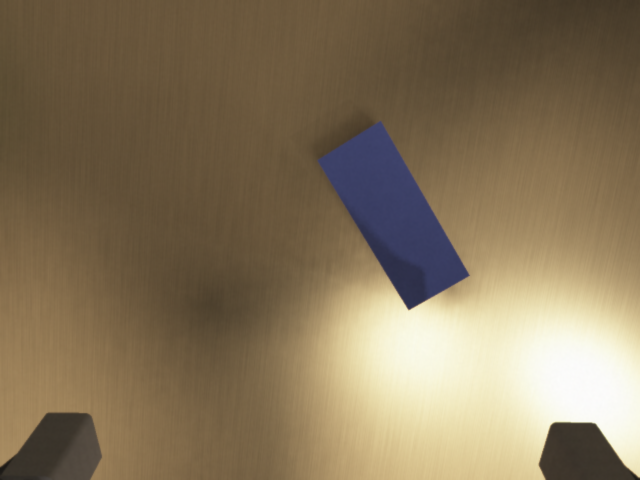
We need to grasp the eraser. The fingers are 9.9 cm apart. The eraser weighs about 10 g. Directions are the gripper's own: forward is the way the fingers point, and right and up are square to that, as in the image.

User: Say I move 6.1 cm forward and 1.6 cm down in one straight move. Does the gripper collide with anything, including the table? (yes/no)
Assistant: yes

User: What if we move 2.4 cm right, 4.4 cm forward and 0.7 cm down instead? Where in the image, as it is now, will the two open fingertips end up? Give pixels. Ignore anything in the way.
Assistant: [242, 343] and [557, 348]

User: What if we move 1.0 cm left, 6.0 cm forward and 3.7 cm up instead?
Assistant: [132, 192] and [452, 197]
